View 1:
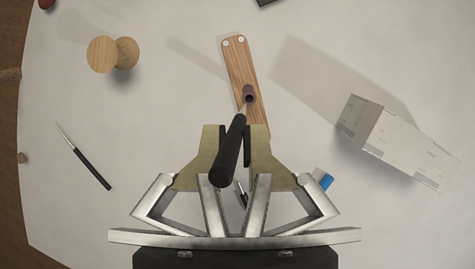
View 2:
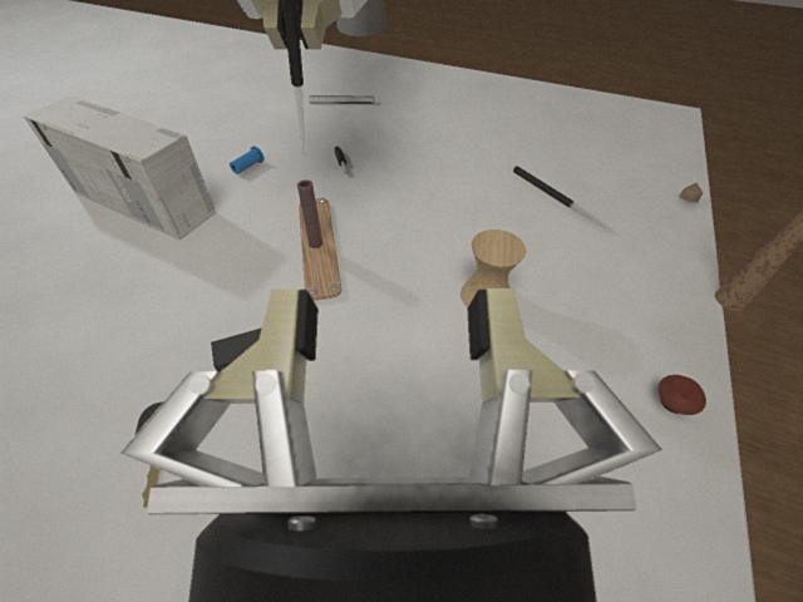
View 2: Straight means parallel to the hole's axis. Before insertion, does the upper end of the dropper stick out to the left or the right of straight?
right
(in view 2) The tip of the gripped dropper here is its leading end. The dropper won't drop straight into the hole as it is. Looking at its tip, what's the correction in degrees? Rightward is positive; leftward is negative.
+4°
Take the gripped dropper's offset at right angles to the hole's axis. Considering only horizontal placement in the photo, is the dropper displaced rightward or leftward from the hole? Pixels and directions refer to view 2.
It's displaced rightward.
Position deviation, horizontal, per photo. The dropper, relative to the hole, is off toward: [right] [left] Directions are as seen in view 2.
Right
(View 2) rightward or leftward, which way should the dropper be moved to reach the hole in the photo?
leftward
